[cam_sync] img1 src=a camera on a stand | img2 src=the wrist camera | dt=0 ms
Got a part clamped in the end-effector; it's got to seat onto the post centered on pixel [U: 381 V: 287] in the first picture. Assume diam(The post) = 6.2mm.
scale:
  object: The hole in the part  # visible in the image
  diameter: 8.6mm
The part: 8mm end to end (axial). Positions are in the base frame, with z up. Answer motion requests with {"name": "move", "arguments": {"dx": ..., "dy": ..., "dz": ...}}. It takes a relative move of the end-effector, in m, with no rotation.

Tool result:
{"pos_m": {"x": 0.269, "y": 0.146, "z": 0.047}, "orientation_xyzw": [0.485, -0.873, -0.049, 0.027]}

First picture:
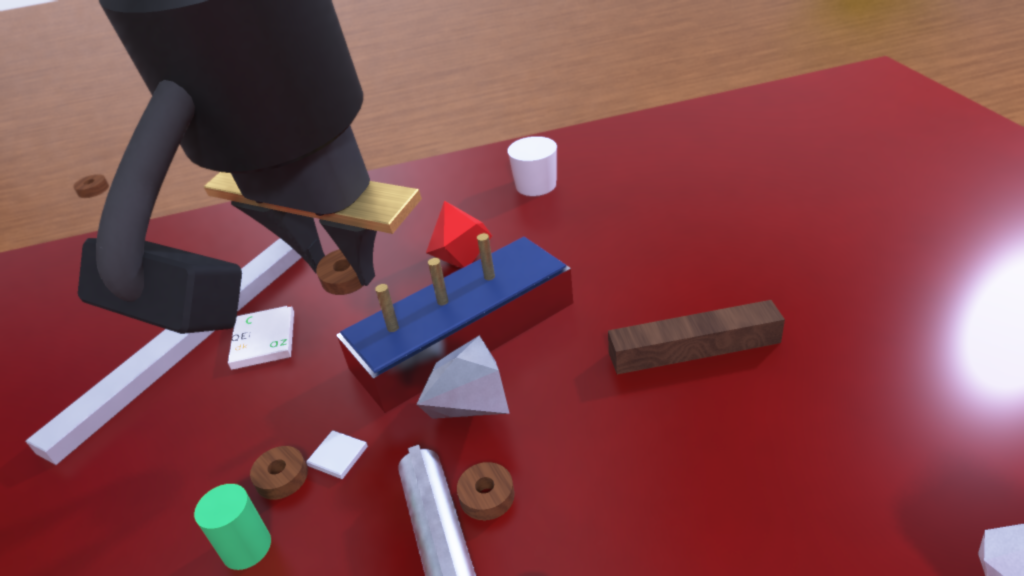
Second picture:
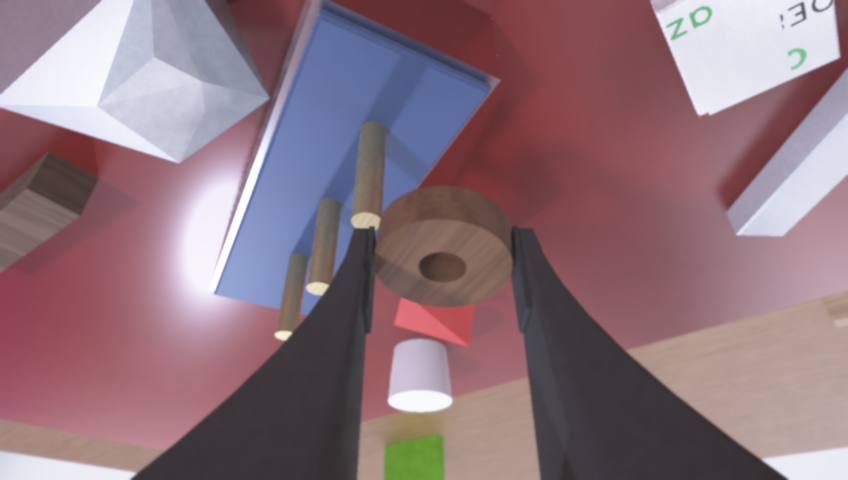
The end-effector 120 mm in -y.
{"name": "move", "arguments": {"dx": 0.000, "dy": -0.120, "dz": 0.000}}
